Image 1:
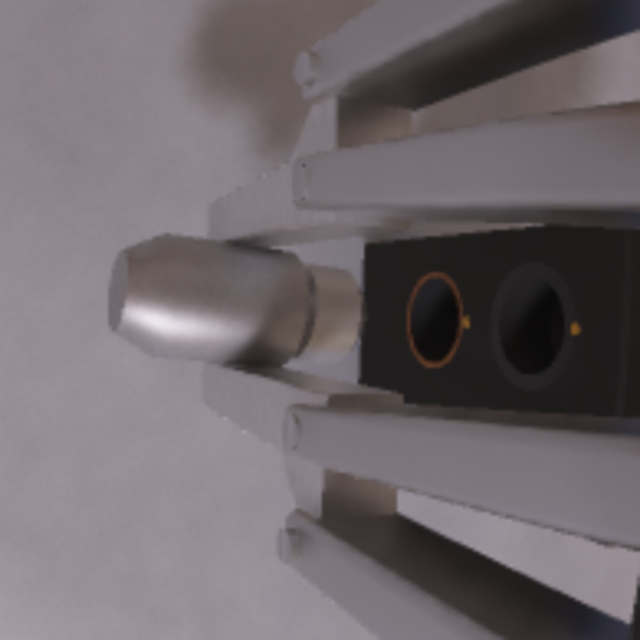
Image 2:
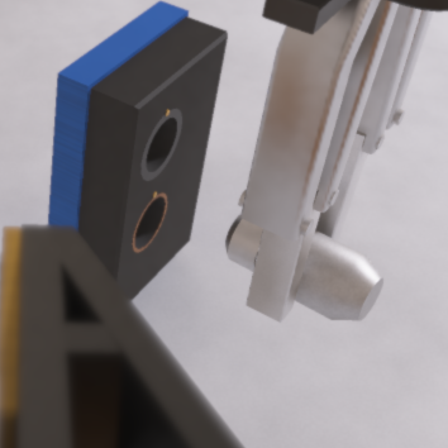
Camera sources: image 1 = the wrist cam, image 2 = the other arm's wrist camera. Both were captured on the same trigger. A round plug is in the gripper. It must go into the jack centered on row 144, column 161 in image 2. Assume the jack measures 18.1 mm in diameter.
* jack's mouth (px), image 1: (530,326)
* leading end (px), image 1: (348,317)
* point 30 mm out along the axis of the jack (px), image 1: (397,320)
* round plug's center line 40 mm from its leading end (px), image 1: (138,293)
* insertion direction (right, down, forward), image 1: [0.93, 0.01, 0.36]
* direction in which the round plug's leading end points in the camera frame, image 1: [0.92, 0.08, 0.38]
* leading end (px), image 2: (236,230)
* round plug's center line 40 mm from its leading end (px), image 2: (359,293)
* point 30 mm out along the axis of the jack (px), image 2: (251,184)
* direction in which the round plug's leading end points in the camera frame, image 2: [-0.74, -0.42, 0.52]
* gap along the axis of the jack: 29 mm
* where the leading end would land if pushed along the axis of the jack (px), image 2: (154,192)
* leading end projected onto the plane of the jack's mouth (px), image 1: (469,322)
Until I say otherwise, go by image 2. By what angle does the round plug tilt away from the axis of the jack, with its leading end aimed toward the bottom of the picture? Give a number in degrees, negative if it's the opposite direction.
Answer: -2.0
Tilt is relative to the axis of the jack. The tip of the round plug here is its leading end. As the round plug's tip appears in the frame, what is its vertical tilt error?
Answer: Tip tilted up
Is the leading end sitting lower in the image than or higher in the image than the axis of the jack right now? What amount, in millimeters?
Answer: lower, 14 mm
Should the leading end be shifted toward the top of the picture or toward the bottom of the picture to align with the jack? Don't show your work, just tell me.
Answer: up
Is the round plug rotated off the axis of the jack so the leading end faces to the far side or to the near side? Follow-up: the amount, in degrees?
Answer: far side, 3.9 deg
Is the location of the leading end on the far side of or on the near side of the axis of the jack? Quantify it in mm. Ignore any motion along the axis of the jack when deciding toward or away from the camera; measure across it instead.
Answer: far side, 12 mm
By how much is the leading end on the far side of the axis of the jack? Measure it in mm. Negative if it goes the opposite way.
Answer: 12
